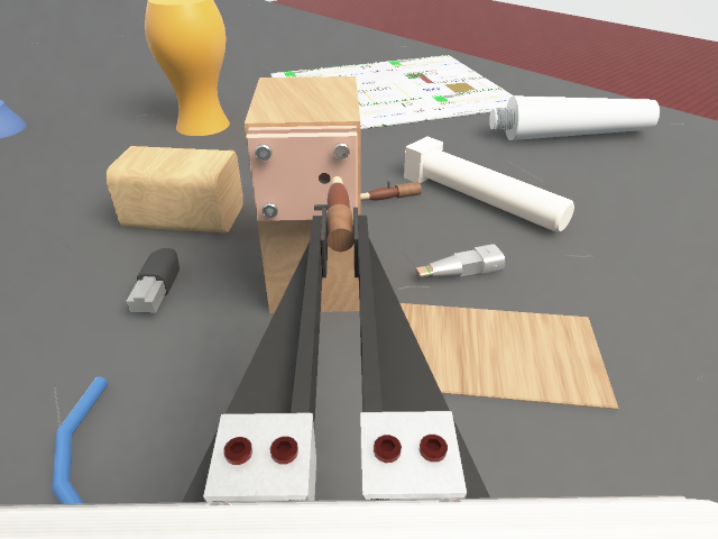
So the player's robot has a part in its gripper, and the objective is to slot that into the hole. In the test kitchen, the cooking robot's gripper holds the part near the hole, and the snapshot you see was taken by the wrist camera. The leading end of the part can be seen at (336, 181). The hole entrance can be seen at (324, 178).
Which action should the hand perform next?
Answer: Shift the part 4 mm left and 4 mm farther from the camera. Then guide it straight in.
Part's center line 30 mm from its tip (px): (339, 226)
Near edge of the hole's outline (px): (324, 172)
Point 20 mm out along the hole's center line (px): (323, 206)
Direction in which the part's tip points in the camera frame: [-0.05, -0.57, 0.82]
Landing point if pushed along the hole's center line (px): (336, 167)
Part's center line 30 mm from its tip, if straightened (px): (337, 229)
